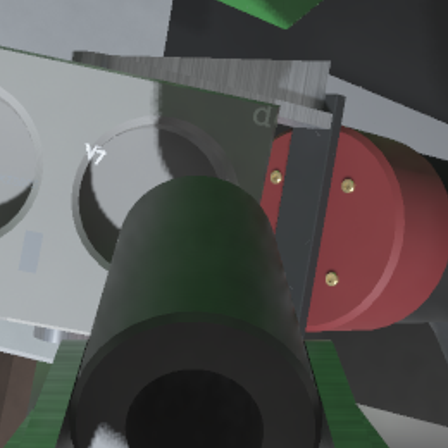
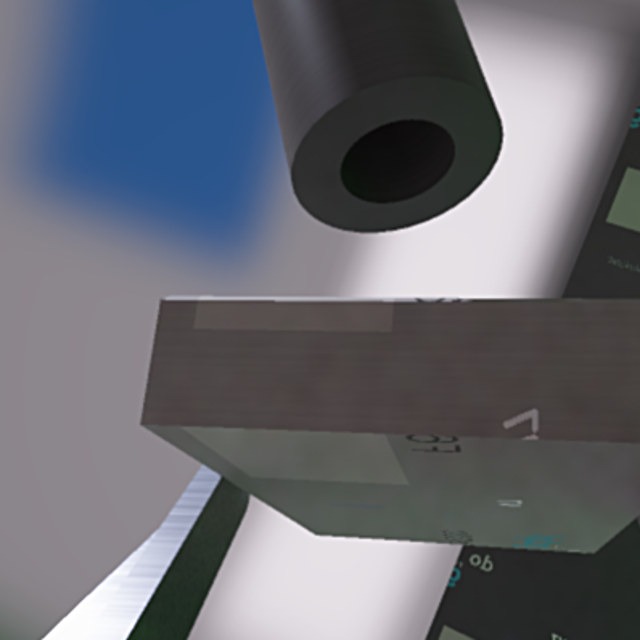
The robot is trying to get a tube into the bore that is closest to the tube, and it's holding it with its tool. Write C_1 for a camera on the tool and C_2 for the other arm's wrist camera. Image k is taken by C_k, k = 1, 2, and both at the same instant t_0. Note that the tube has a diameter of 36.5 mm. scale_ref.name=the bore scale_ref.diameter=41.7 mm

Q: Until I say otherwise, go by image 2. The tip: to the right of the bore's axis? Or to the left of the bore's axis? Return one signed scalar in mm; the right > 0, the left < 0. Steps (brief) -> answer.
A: Tip at (397, 164), bore at (454, 366)
Gap along the axis ≈ 33.6 mm
Pushed straight in, it lands at (384, 350)
Its miss has a component of 70.8 px to the left
Scale that way ≈ 6.31 px/mm
Offset = 70.8 / 6.31 = 11.2 mm
Answer: -11.2
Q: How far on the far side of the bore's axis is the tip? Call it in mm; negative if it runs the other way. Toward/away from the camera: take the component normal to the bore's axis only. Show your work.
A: Tip at (397, 164), bore at (454, 366)
Gap along the axis ≈ 33.6 mm
Pushed straight in, it lands at (384, 350)
Its miss has a component of 12.5 px nearer to the camera
Scale that way ≈ 2.1 px/mm
Offset = 12.5 / 2.1 = 6.0 mm
Answer: -6.0
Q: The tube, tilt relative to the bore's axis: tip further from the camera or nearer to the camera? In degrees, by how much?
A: 9° nearer
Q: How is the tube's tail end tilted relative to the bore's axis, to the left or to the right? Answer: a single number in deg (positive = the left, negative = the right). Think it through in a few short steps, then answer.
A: Tip at (397, 164)
30 mm back along its center line: (361, 42)
If it were straight, that would be at (408, 19)
The difference has a component of 46.3 px to the left
At about 5.47 px/mm, that's 46.3 / 5.47 = 8.5 mm
Its tail end leans asin(8.5 / 30) = 16° that way, so its tip points to the right
Answer: 16
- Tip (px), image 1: (195, 252)
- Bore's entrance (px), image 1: (156, 201)
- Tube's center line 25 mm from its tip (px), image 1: (195, 292)
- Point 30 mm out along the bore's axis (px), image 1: (173, 201)
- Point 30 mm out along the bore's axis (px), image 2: (461, 203)
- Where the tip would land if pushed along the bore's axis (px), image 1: (174, 245)
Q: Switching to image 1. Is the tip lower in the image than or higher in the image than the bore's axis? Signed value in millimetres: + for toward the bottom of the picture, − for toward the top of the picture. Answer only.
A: 11.7
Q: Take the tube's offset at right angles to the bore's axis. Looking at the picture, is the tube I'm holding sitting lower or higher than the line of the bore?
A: lower
